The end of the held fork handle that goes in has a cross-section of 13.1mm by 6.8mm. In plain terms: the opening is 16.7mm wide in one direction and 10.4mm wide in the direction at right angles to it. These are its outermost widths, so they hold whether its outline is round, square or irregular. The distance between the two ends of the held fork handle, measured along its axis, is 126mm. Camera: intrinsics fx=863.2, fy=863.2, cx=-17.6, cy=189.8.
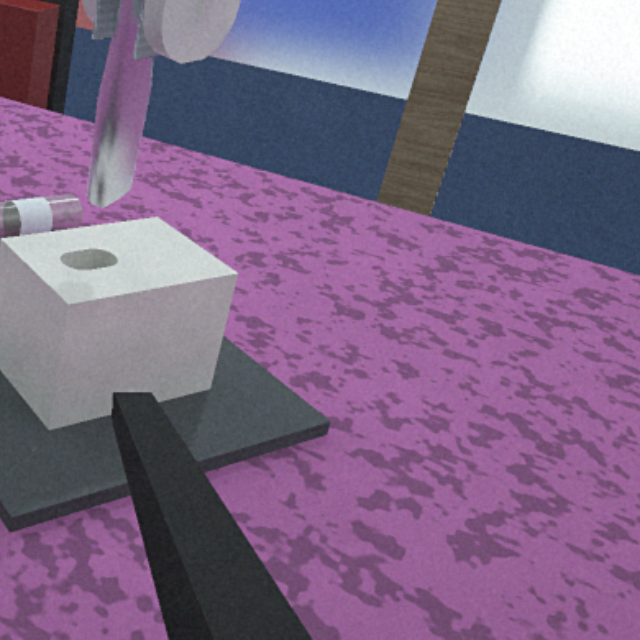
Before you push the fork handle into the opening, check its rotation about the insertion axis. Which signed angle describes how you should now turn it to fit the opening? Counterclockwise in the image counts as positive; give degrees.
-9°
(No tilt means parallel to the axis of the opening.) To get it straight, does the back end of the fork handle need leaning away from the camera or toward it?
Away from the camera
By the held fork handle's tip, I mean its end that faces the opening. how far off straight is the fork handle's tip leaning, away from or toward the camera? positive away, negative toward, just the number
+36°
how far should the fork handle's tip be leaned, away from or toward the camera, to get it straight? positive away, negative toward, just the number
-36°
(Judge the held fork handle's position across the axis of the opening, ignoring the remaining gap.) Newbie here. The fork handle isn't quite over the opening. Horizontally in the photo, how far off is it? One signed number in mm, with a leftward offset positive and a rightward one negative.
-2.3 mm
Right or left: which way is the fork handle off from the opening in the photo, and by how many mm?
Right, 2.3 mm
